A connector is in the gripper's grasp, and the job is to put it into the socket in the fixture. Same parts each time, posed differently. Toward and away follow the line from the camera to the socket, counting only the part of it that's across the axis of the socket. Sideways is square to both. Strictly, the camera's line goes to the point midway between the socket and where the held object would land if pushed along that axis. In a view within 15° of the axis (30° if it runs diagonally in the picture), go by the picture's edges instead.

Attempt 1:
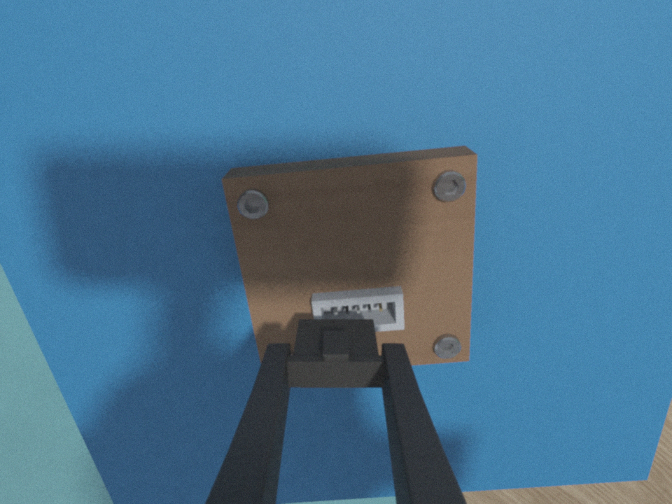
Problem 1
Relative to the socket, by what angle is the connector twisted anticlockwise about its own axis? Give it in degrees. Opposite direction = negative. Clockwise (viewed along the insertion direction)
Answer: -6
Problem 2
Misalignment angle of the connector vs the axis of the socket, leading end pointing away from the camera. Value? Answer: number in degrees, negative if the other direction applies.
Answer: +4
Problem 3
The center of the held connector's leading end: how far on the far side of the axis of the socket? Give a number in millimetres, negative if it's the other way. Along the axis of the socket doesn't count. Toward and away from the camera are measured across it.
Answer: +1
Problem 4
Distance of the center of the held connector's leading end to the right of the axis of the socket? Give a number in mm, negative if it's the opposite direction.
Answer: -5

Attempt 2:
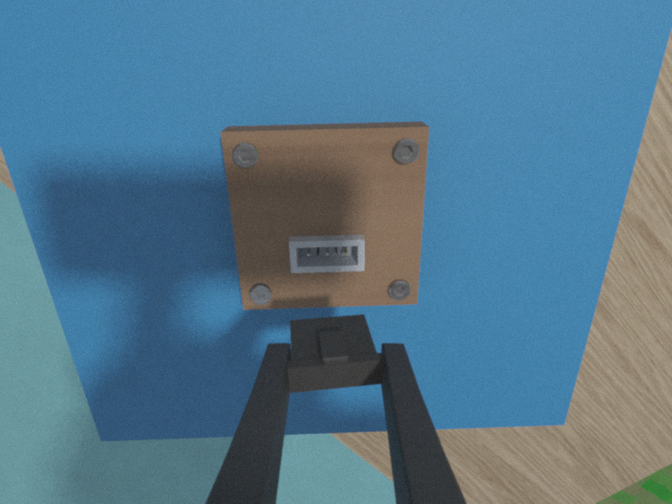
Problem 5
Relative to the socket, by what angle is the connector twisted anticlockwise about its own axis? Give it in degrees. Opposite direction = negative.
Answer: 0
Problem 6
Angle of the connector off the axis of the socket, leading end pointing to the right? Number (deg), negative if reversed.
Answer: -5
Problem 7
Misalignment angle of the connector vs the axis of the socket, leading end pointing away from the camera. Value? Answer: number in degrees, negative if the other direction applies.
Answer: 0
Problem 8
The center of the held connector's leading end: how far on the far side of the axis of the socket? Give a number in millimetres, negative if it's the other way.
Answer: +4
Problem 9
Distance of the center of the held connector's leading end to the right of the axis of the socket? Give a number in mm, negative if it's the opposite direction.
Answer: 0

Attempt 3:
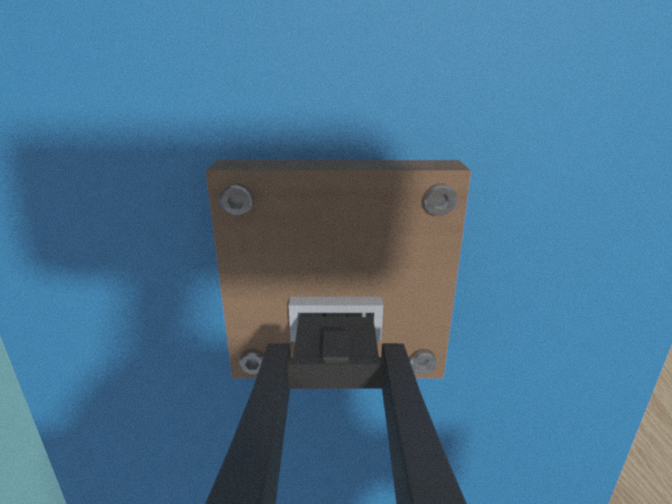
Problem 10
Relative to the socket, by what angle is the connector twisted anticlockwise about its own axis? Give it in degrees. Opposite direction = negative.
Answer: 0
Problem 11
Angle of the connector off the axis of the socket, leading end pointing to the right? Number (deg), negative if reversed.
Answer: 0
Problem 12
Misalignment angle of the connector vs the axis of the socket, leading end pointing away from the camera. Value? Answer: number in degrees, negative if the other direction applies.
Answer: 0
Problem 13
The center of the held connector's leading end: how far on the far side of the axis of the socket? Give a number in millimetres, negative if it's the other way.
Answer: 0
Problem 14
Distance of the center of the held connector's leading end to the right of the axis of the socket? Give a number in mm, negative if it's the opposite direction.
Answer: 0

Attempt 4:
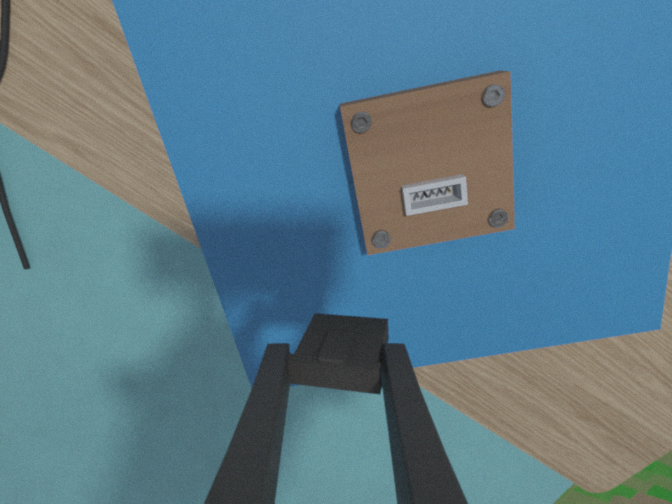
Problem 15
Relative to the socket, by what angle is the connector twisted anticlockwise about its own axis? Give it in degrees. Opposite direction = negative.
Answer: -6
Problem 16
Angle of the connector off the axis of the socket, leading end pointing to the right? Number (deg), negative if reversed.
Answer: +15
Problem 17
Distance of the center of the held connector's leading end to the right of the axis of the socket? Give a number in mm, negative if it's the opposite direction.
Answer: -30

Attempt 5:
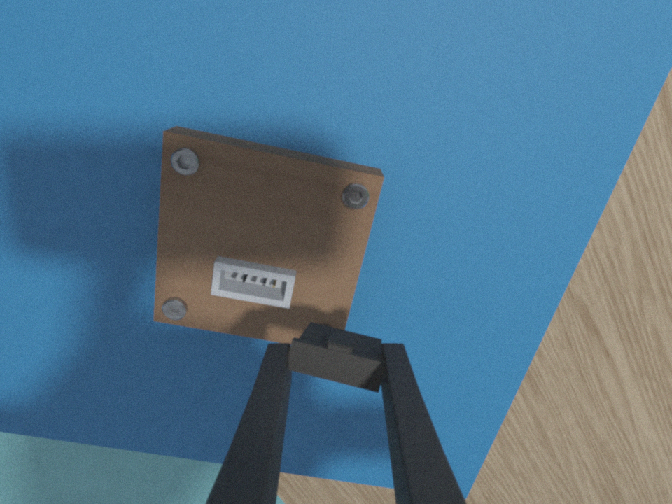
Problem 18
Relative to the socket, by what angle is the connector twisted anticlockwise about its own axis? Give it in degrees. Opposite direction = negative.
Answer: +1
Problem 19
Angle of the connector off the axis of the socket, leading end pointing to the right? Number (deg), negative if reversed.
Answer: +10
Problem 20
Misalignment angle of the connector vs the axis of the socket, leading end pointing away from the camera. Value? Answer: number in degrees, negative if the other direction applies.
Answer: +18
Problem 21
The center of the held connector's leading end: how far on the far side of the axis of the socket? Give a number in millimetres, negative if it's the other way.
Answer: 0
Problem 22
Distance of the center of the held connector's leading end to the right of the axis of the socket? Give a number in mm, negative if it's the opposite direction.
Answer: +22

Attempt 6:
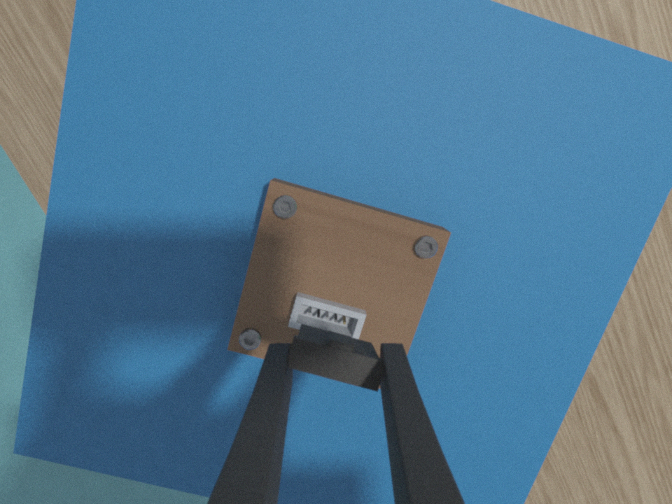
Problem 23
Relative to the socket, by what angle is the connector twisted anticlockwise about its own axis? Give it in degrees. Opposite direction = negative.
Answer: 0
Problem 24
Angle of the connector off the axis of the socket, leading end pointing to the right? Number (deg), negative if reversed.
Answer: -1
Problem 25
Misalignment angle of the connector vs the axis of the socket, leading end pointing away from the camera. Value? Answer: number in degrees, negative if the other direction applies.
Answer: +13
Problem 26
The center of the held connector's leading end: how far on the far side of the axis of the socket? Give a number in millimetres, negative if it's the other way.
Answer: -5
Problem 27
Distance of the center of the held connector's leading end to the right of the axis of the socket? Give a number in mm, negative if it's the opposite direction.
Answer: +1

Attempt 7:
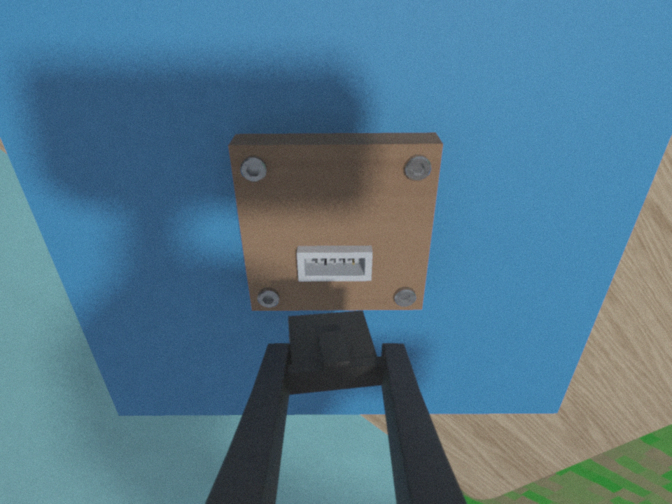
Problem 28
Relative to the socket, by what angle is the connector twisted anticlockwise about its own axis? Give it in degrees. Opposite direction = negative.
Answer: -2
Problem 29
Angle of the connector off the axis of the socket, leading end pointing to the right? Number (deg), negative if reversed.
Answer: -8
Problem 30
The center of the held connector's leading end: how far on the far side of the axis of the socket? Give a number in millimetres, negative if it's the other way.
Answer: -4
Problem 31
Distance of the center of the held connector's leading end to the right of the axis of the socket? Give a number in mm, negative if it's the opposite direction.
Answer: -2

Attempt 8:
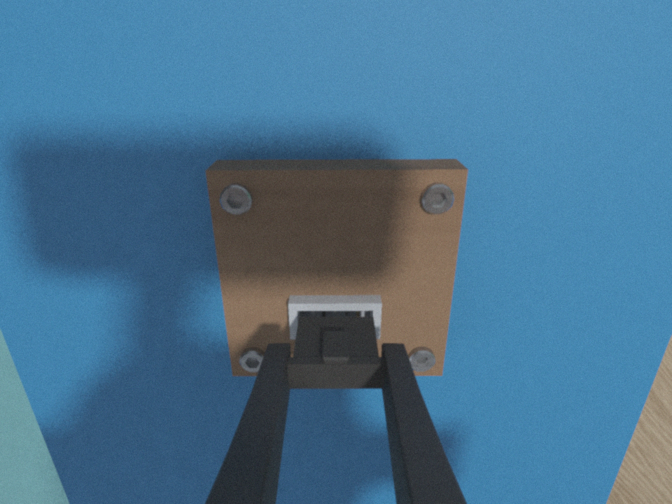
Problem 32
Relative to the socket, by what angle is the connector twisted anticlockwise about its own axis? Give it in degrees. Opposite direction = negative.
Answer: 0
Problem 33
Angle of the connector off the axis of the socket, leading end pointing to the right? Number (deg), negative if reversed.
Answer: 0
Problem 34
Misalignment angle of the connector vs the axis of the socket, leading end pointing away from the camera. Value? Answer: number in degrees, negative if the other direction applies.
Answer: 0
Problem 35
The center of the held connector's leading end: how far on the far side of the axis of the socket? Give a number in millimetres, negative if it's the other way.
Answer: 0
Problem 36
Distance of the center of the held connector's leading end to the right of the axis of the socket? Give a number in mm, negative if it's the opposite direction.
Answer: 0
